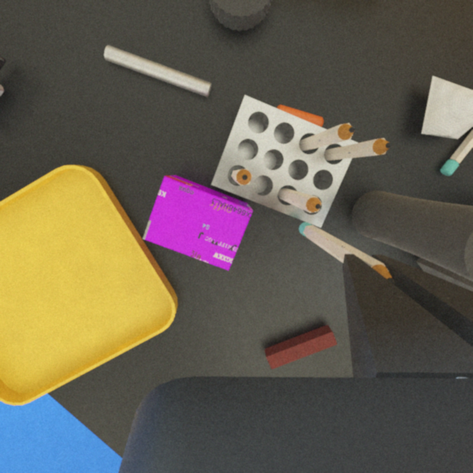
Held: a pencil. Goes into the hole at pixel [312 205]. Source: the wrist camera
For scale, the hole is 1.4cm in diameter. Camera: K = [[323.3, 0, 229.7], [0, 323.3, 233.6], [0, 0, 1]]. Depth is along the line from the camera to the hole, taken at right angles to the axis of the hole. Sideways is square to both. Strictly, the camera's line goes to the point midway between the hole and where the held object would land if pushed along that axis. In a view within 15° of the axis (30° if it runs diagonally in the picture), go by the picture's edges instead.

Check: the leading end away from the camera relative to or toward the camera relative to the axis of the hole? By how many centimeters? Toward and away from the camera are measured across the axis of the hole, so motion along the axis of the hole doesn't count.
toward, 0.05 cm
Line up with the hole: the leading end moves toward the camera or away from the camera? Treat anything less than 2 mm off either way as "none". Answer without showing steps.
none
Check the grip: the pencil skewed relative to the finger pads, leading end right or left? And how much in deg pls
left, 2°
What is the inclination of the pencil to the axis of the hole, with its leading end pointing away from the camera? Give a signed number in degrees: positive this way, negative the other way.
-2
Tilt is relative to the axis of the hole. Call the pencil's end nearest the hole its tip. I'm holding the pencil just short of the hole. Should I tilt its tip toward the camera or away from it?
Away from the camera.
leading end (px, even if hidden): (305, 228)
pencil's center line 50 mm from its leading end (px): (333, 245)
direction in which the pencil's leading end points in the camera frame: [-0.06, -0.20, 0.98]
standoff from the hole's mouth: 1.42 cm
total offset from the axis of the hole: 1.60 cm
